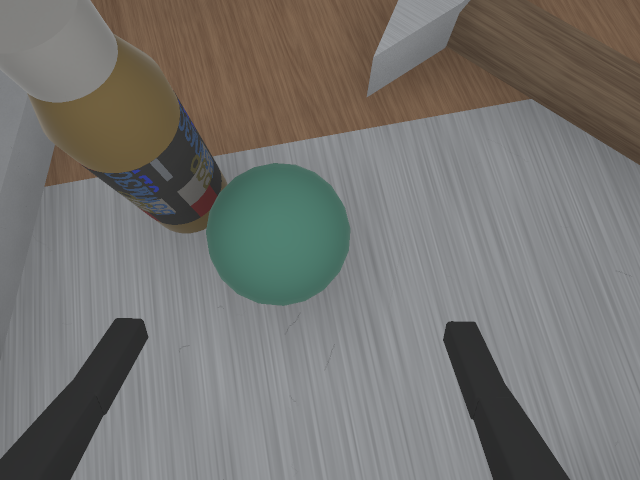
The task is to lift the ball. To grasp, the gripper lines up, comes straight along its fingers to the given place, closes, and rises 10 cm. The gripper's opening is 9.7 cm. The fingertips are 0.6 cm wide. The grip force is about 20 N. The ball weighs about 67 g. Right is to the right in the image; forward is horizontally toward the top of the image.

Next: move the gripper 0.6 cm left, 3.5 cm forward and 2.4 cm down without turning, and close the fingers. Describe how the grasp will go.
It's held firmly, and lifts cleanly.

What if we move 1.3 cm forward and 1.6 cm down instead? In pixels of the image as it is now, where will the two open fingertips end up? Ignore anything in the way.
[169, 295] and [428, 297]

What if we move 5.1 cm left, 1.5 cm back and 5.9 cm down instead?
[87, 366] and [297, 369]

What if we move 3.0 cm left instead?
[54, 328] and [350, 331]

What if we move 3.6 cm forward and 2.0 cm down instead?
[178, 239] and [422, 240]
